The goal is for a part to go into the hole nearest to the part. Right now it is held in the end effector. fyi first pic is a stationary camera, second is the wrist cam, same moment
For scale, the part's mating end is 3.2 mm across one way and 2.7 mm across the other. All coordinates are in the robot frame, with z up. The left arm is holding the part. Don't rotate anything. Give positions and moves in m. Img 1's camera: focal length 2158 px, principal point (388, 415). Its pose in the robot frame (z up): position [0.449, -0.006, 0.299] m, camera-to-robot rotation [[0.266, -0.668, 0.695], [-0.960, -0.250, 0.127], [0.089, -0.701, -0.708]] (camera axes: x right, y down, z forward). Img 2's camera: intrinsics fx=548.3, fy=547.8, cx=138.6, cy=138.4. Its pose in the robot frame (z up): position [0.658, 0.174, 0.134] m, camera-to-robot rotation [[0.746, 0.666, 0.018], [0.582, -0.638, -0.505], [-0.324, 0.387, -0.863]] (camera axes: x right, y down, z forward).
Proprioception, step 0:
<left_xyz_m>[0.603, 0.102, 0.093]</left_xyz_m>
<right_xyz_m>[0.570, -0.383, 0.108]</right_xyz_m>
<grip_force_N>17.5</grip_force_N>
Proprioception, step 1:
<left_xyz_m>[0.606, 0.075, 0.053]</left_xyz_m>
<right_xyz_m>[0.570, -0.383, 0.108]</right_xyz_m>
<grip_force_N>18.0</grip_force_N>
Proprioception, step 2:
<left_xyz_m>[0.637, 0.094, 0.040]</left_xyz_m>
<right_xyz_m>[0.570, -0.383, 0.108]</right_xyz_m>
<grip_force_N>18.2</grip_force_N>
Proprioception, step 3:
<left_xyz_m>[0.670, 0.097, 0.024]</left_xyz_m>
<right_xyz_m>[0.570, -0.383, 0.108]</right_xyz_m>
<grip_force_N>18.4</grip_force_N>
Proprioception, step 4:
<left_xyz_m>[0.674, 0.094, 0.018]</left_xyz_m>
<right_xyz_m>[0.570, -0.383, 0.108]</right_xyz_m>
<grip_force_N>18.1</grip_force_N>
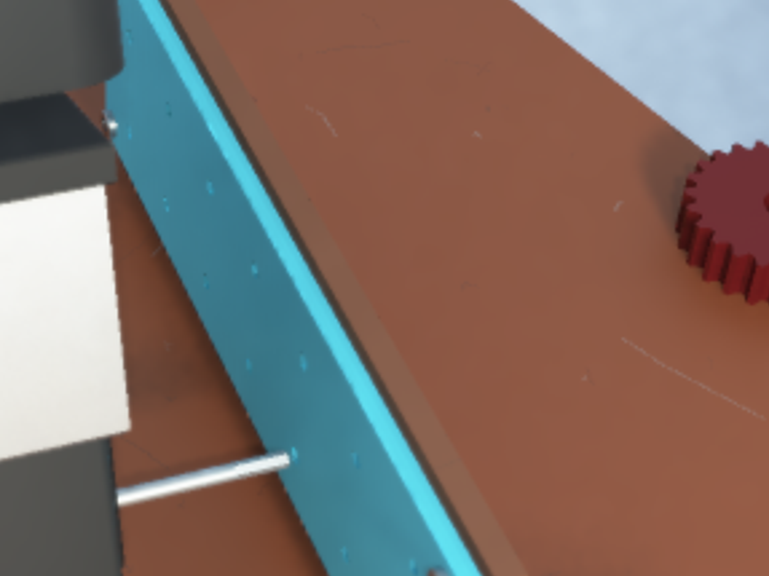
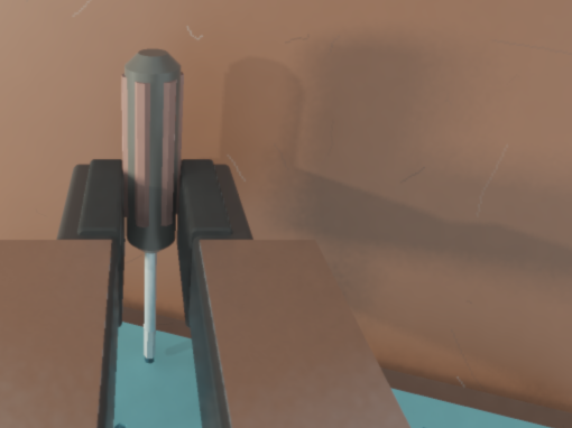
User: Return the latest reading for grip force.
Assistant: 18.1 N
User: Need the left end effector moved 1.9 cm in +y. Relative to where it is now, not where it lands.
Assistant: [0.000, 0.019, 0.000]
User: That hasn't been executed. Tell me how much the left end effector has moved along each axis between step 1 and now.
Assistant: [0.068, 0.019, -0.035]
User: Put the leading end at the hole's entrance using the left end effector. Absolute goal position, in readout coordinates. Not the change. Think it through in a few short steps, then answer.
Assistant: Now at [0.674, 0.094, 0.018]
Move by [0.001, -0.001, 0.000]
x: 0.674 + 0.001 = 0.675
y: 0.094 - 0.001 = 0.093
z: 0.018 + 0.000 = 0.018
Answer: [0.675, 0.093, 0.018]
